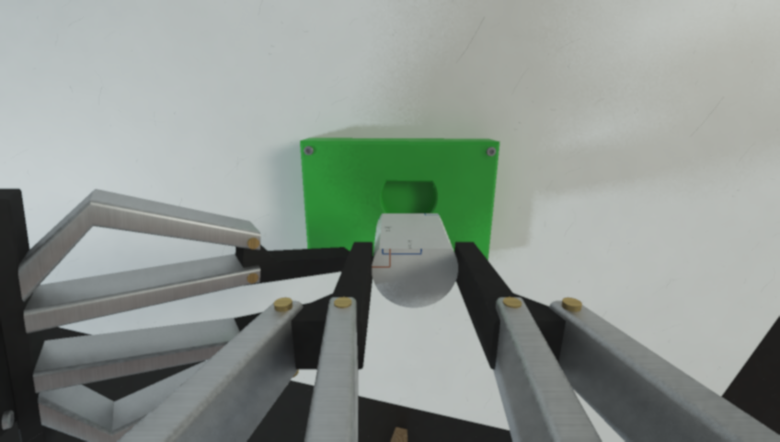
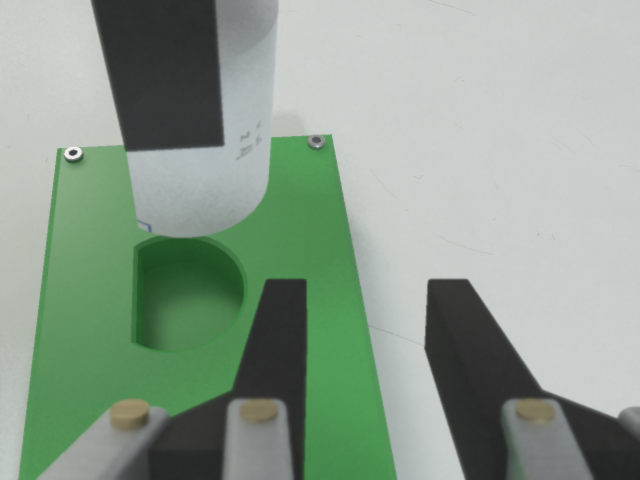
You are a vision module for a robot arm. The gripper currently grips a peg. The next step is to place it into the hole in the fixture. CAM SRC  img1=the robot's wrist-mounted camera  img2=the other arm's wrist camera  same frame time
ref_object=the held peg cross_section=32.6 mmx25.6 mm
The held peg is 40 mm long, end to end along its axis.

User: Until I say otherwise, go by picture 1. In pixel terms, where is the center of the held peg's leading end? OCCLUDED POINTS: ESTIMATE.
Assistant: [409, 231]
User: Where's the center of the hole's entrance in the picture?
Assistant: [408, 197]
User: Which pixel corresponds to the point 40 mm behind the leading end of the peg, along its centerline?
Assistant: [414, 270]
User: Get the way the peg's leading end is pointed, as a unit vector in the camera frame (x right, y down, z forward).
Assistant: [0.00, -0.34, 0.94]
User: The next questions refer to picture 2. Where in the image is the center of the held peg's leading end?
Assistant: [186, 172]
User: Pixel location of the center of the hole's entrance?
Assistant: [176, 289]
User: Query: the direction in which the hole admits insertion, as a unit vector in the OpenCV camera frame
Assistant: [-0.05, 0.61, 0.79]
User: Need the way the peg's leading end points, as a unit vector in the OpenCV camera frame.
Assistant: [-0.09, 0.61, 0.79]
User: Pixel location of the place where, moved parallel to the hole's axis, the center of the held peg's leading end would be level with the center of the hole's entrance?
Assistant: [202, 292]
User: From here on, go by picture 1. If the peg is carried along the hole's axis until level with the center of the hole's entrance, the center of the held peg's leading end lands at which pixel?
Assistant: [405, 207]
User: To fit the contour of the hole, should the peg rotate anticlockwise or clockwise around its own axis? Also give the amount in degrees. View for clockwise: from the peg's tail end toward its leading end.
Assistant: 0 deg
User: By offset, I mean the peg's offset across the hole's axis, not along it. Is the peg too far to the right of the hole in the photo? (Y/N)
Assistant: N
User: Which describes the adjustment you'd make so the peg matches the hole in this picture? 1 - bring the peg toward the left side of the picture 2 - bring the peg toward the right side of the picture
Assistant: 2
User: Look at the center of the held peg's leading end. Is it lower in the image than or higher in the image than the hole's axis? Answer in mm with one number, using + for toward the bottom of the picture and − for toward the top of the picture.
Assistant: 6.3
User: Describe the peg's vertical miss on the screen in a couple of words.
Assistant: Too far down
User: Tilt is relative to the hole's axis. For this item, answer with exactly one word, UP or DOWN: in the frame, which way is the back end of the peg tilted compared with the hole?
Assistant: DOWN
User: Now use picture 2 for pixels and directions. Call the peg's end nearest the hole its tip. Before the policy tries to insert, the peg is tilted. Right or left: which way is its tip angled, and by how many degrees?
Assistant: Left, 2 degrees
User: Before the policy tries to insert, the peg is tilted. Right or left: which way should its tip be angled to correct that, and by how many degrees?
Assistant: Right, 2 degrees
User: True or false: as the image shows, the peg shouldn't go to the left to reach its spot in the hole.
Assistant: False
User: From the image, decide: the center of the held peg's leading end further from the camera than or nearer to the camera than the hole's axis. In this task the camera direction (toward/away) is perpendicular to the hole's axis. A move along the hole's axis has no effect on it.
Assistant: nearer
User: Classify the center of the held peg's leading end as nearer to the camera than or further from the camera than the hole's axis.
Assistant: nearer
